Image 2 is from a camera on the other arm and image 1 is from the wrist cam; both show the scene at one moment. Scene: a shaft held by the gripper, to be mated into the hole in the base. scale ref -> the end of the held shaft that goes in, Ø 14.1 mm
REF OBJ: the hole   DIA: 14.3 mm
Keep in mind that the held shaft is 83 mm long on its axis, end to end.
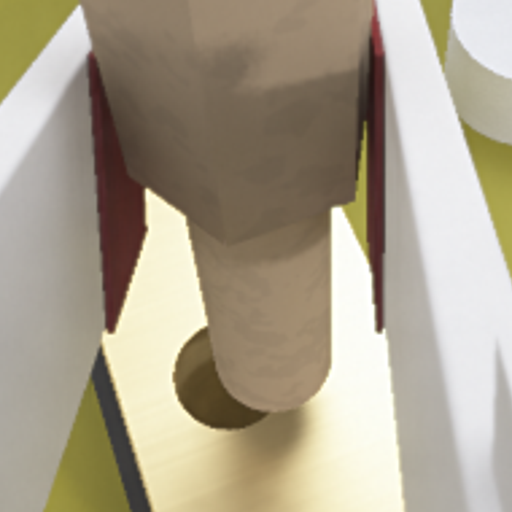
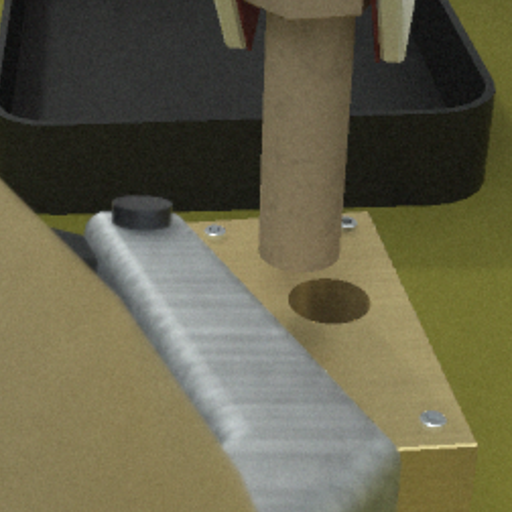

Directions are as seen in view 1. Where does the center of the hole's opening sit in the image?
[229, 373]

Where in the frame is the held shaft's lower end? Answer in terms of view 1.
[274, 353]

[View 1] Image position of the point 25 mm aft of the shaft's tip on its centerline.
[263, 256]

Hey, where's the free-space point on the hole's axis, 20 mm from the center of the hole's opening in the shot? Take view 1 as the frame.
[217, 305]

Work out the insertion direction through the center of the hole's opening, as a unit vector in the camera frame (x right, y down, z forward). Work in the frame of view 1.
[0.04, 0.61, 0.79]

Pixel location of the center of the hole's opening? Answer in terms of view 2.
[329, 300]

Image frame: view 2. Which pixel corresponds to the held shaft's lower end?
[298, 250]

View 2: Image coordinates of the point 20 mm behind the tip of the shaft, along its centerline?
[303, 151]

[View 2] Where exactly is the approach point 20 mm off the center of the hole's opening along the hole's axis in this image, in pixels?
[335, 203]

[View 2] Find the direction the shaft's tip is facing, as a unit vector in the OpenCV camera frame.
[0.07, 0.86, 0.51]

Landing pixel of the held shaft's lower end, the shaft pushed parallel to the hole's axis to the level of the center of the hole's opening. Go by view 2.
[296, 292]

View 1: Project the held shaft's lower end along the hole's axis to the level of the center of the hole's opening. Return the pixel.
[277, 381]

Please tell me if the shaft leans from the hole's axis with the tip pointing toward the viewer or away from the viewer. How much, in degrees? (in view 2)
0 degrees

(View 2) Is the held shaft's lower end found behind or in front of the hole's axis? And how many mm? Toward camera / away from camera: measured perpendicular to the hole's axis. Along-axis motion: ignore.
1.9 mm behind

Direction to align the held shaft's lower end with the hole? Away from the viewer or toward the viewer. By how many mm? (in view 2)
1.9 mm toward
